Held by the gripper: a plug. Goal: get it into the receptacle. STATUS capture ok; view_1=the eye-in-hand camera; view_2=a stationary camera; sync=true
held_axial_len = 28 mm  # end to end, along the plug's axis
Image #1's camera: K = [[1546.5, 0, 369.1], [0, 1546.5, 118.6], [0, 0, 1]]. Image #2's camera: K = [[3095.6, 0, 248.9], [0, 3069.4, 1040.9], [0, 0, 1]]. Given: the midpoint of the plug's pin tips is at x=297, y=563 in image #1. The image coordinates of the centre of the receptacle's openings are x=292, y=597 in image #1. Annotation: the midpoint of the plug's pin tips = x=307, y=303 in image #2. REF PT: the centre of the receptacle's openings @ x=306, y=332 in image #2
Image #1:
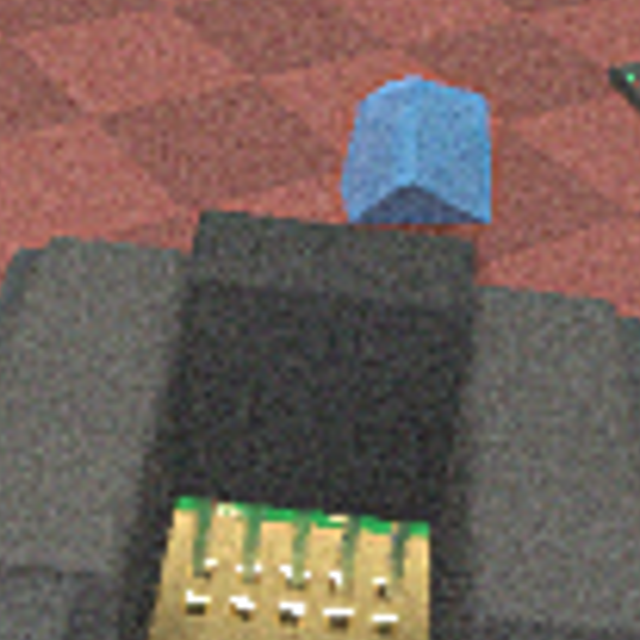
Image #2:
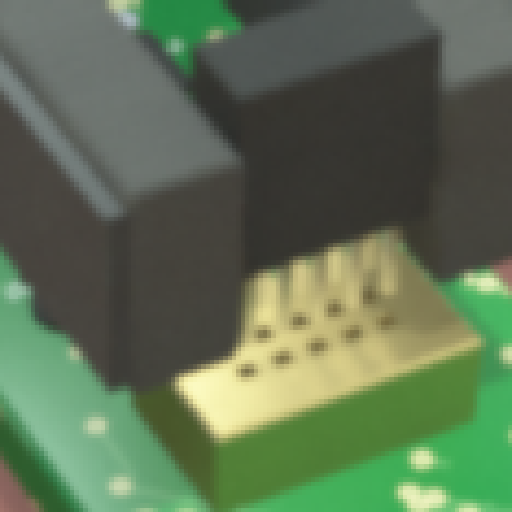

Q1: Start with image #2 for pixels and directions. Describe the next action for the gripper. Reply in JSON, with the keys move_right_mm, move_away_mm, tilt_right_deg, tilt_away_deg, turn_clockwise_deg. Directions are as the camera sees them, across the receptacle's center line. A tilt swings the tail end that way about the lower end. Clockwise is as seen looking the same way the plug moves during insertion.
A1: {"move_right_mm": 0.0, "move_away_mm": 0.1, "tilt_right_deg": 0, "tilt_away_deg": 0, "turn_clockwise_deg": 0}
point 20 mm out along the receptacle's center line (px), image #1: x=317, y=387
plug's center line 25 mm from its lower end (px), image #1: x=331, y=286
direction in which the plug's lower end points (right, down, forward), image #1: [-0.11, 0.87, 0.49]
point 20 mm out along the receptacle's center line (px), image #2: x=314, y=147
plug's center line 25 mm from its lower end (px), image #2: x=316, y=63
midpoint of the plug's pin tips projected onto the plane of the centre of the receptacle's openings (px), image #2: x=306, y=333
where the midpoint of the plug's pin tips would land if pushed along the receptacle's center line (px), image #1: x=293, y=596
